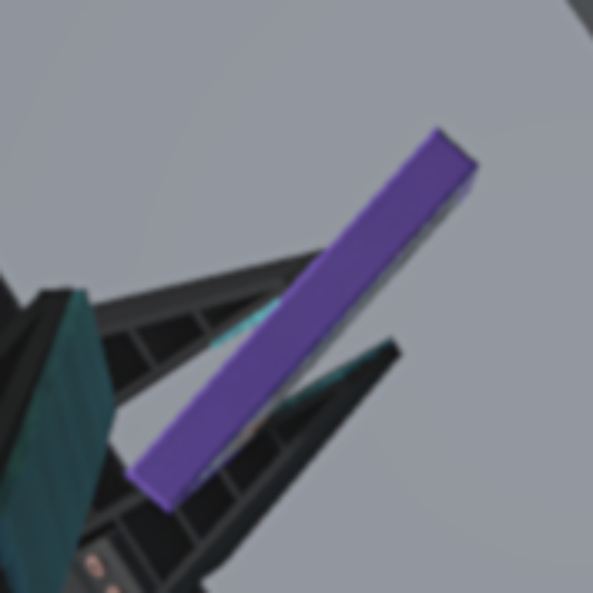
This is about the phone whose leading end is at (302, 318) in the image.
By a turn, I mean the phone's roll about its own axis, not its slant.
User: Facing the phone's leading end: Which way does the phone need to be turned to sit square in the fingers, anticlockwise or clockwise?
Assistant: clockwise
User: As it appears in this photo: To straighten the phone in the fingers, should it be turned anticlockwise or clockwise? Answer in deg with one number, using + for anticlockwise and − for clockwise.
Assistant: -16
